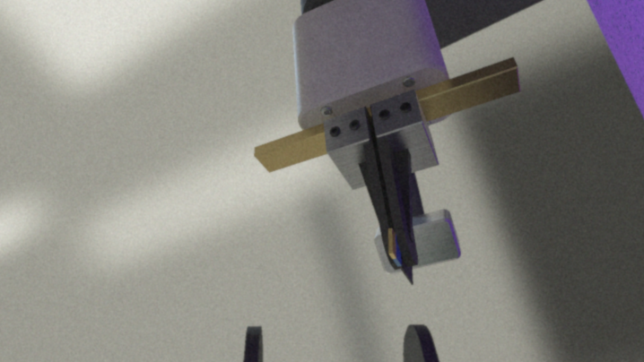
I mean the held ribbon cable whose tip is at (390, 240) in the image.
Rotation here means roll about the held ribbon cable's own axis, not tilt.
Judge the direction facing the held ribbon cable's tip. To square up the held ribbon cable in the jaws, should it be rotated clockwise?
no
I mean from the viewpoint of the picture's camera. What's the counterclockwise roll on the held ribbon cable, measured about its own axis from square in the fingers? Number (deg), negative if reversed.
-7
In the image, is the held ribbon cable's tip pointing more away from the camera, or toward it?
toward
